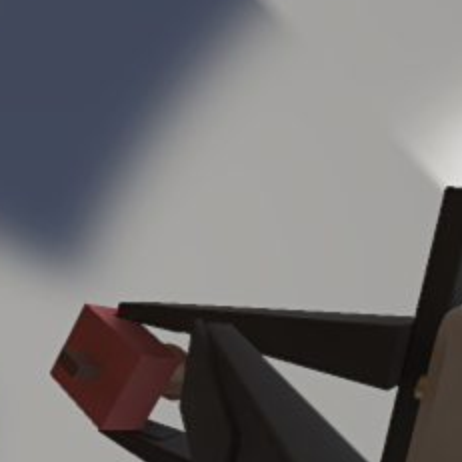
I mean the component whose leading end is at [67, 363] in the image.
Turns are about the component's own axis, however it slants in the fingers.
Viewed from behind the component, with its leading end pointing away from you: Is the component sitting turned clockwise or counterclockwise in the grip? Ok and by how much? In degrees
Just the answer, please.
Counterclockwise, 20 degrees

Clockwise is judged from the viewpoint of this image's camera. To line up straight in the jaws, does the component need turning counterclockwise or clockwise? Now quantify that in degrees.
Counterclockwise, 20 degrees
